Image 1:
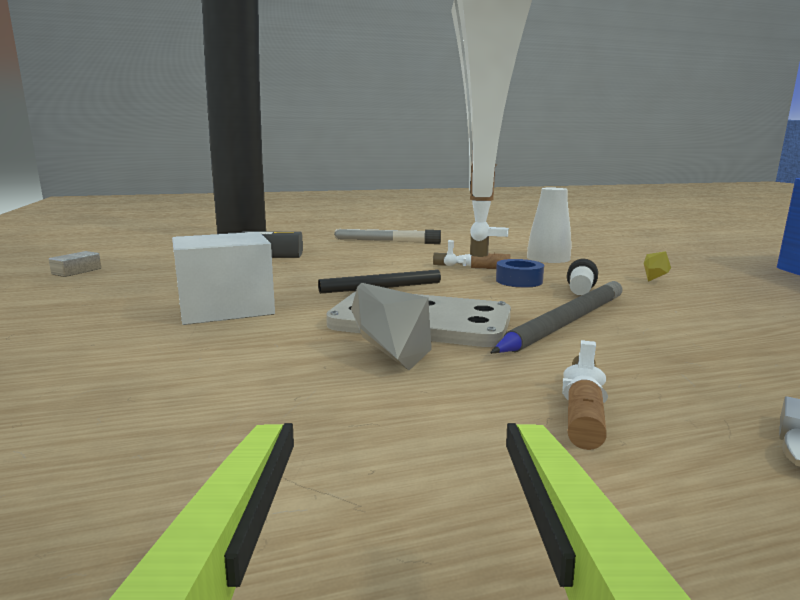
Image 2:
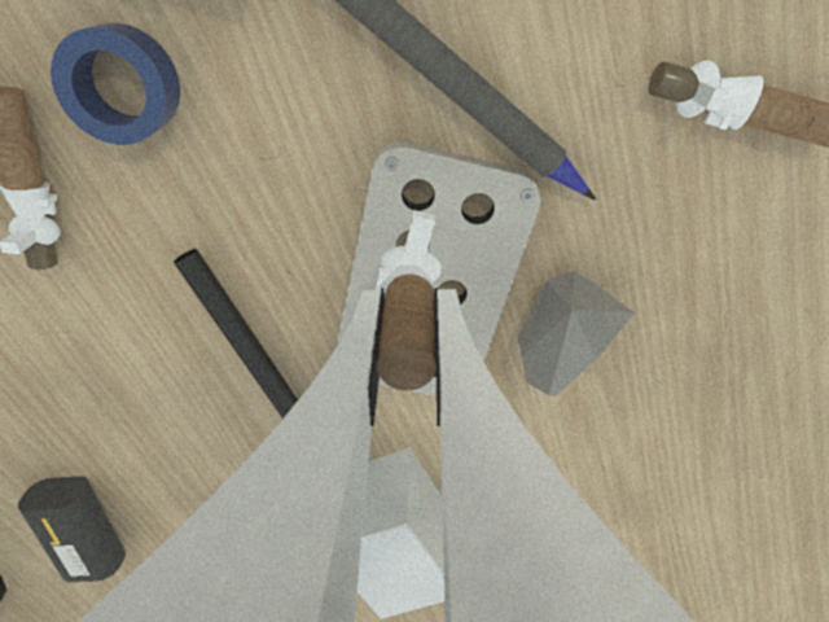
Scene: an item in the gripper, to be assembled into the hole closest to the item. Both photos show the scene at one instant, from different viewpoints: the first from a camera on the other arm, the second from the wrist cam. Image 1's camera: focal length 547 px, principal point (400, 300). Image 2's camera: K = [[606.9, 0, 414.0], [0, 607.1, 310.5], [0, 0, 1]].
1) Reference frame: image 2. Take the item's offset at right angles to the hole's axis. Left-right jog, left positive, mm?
-1 mm
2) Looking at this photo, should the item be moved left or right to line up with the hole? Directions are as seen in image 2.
It should be moved right.
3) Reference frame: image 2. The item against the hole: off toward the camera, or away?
away
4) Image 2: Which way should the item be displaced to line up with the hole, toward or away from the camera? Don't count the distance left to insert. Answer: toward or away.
toward
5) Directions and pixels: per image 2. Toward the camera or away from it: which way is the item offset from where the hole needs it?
Away
